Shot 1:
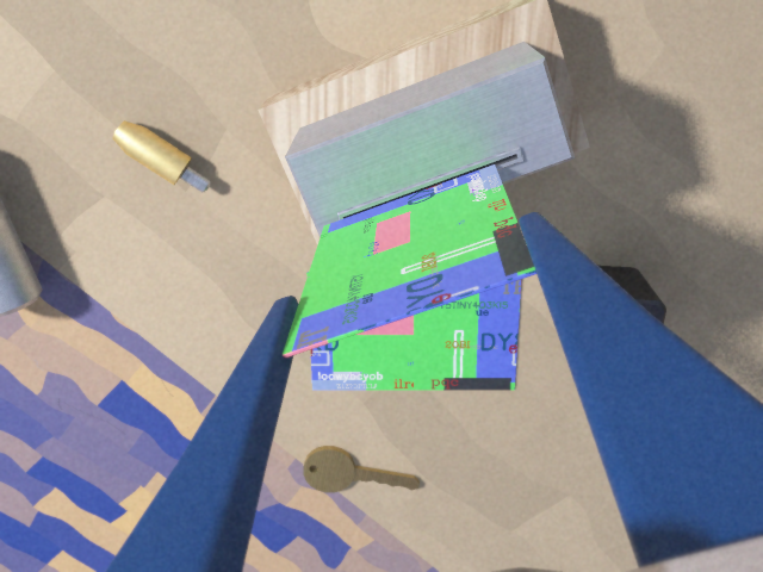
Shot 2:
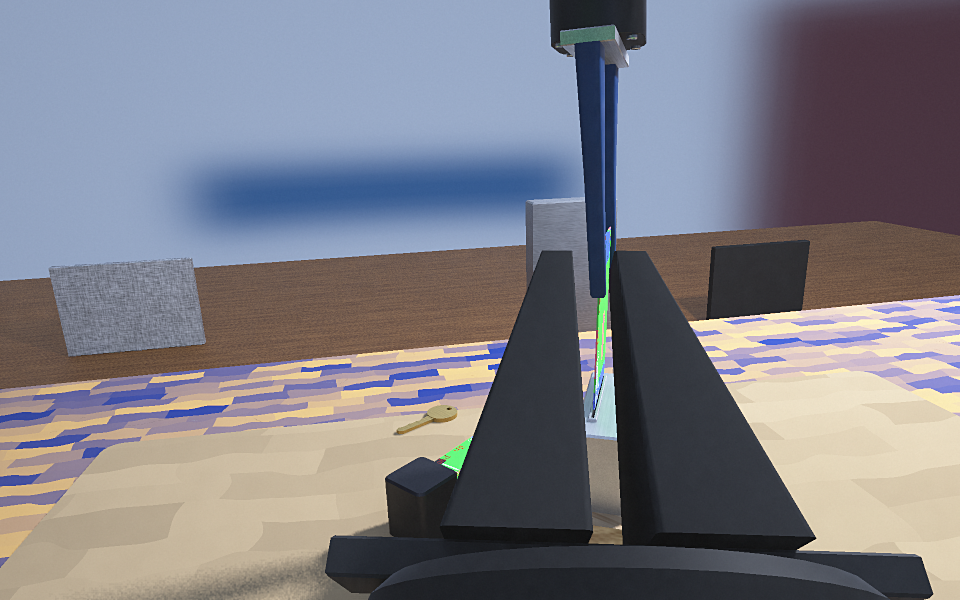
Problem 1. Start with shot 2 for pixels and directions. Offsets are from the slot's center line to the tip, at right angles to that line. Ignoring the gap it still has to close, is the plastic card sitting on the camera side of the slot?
No

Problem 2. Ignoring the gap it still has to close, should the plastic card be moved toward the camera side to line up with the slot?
Yes
